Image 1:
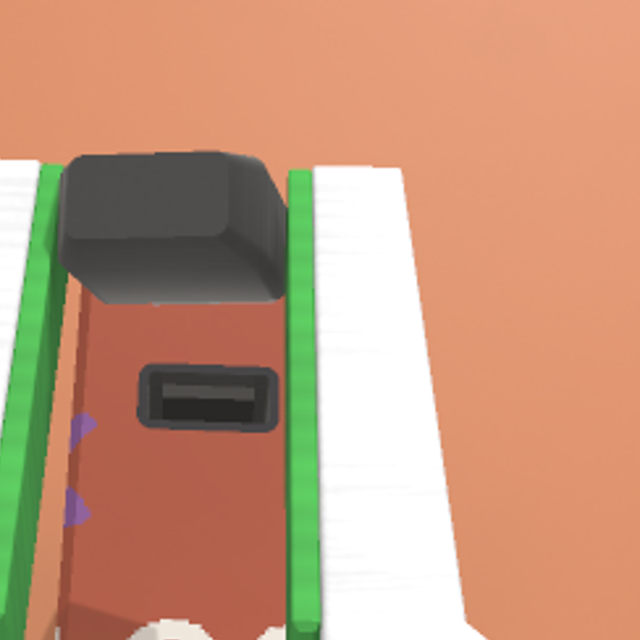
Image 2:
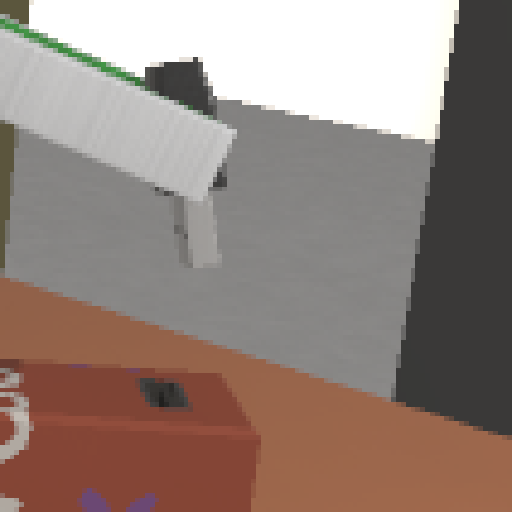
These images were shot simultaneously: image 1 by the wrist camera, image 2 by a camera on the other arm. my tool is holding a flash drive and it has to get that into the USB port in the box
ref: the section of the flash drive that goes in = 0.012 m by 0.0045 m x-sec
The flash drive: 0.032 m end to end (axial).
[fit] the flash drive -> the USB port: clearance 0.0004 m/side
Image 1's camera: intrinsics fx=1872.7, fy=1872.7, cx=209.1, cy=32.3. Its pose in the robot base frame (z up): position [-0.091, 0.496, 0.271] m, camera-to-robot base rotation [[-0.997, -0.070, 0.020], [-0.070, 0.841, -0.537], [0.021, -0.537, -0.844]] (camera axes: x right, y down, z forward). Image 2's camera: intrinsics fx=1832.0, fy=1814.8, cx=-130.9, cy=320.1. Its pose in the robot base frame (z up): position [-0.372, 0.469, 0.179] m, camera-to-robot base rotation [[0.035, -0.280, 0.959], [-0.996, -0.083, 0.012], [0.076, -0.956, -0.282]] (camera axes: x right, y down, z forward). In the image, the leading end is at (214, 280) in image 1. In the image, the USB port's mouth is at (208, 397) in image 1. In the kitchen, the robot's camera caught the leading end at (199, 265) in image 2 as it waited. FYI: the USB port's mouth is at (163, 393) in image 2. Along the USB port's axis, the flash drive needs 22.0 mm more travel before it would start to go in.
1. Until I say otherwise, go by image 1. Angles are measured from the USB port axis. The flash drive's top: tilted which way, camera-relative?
Toward the camera.

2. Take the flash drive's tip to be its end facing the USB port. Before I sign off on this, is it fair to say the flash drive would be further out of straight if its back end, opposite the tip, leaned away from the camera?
No

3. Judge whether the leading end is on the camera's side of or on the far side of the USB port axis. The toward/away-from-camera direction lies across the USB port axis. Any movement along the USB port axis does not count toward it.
Far side

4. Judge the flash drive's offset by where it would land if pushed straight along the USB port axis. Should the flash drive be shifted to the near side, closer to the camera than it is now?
Yes

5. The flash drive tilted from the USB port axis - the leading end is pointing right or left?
Right
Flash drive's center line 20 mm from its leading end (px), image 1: (176, 231)
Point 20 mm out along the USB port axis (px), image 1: (212, 318)
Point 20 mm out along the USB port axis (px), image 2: (179, 275)
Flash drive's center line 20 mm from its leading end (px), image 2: (182, 140)
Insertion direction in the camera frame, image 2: [-0.08, 0.96, 0.28]
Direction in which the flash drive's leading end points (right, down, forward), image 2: [0.15, 0.98, 0.10]
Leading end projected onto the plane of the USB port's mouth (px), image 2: (182, 395)
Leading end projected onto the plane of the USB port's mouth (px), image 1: (209, 370)
